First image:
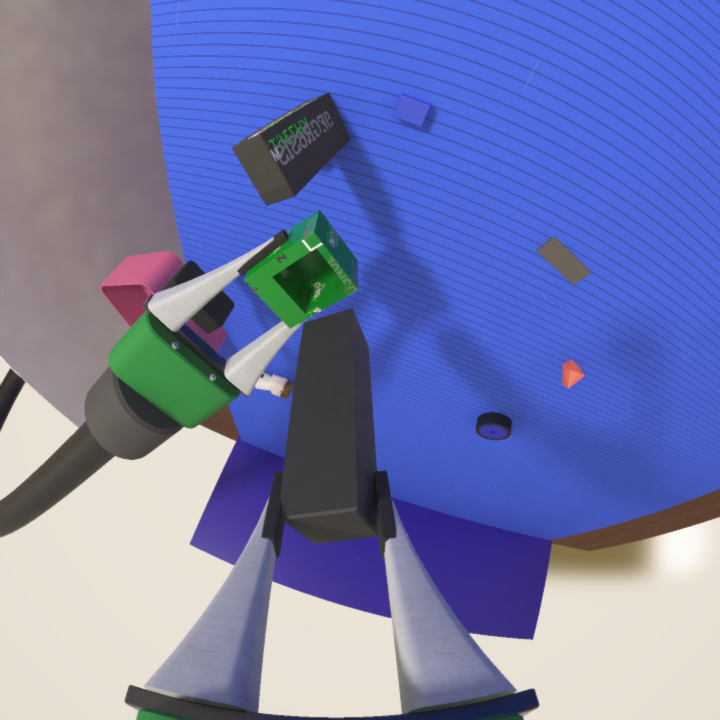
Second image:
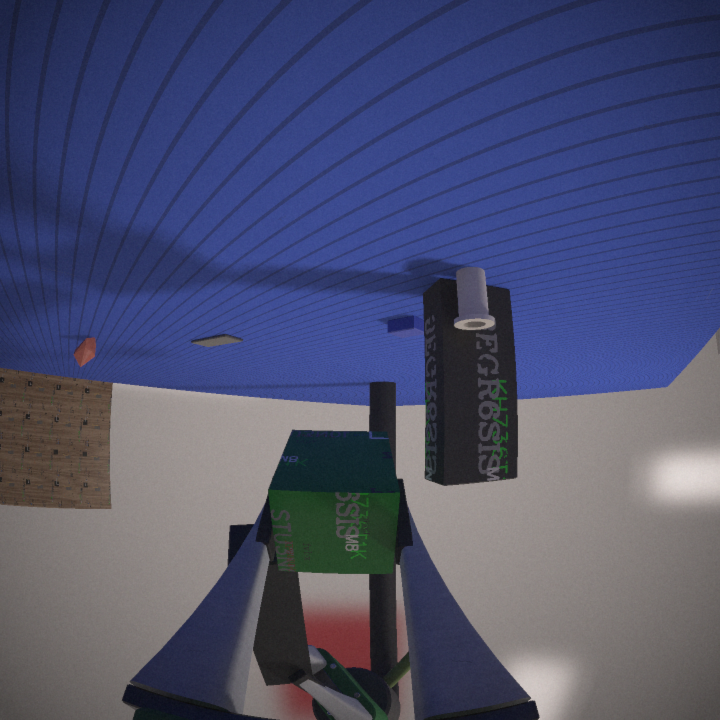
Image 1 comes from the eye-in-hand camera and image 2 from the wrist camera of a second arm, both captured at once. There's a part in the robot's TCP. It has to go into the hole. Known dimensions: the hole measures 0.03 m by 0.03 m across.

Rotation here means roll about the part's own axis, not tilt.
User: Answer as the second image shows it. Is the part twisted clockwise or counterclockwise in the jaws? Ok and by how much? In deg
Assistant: 19.5° clockwise
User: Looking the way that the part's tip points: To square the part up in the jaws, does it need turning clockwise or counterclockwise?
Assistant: clockwise
